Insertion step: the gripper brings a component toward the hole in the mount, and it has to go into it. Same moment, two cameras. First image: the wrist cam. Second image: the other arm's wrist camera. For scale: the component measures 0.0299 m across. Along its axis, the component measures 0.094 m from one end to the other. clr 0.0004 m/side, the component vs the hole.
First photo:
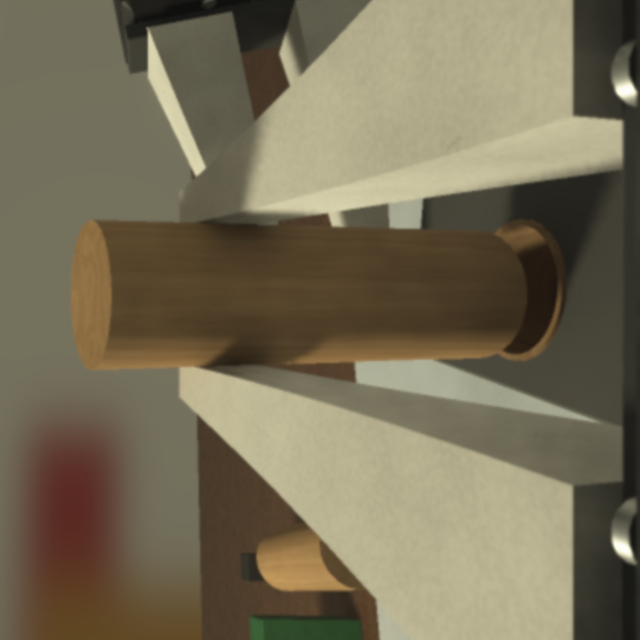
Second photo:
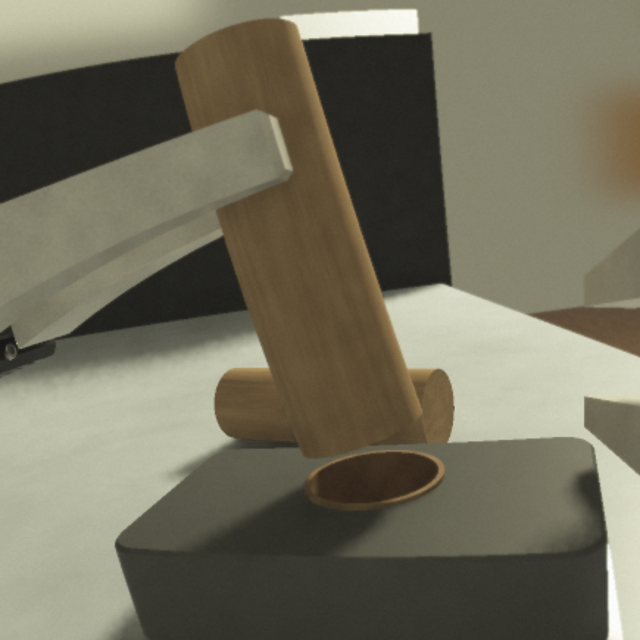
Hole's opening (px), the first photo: (514, 289)
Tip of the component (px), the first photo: (474, 294)
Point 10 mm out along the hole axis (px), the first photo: (473, 288)
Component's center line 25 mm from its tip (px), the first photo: (383, 294)
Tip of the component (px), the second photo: (361, 431)
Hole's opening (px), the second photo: (373, 475)
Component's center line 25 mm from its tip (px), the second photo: (324, 329)
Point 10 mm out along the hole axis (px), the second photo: (367, 435)
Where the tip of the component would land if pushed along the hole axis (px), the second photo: (368, 473)
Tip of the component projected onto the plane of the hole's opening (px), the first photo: (518, 295)
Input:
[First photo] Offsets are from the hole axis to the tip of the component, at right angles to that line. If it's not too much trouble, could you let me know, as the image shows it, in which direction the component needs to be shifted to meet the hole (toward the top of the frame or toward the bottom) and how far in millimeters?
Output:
Toward the top of the frame, 1 mm
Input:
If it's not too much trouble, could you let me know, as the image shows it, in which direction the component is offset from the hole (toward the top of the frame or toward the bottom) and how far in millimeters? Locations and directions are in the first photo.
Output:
Toward the bottom of the frame, 1 mm
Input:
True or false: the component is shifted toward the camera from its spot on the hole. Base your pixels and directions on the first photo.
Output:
True
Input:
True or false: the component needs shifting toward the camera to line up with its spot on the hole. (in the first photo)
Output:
False
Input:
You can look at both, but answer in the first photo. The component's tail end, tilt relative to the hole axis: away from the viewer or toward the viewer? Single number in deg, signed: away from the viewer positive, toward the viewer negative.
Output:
-13
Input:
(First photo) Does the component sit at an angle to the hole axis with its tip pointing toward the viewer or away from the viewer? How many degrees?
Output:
Away, 13°
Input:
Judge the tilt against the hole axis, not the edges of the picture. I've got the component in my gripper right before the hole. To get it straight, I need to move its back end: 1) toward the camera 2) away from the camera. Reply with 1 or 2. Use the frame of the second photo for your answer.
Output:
1
